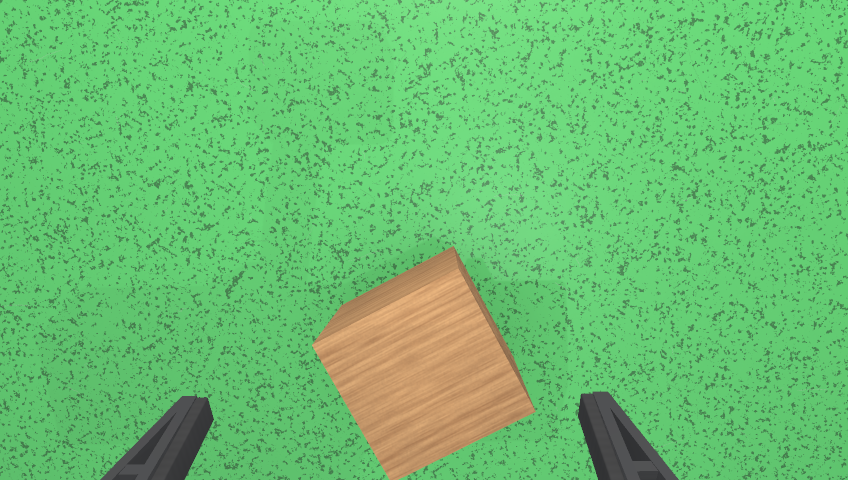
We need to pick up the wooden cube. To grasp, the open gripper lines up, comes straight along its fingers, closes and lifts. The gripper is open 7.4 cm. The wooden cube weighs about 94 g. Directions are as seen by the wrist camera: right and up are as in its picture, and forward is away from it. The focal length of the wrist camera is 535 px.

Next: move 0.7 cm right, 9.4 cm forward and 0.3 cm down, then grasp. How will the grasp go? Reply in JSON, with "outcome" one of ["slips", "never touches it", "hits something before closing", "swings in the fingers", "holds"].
{"outcome": "holds"}

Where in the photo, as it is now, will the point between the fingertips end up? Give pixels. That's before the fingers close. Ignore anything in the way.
(425, 335)

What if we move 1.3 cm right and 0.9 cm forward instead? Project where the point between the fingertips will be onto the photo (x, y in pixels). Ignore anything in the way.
(457, 393)

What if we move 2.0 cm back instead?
(386, 443)

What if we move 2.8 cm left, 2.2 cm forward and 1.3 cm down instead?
(284, 429)
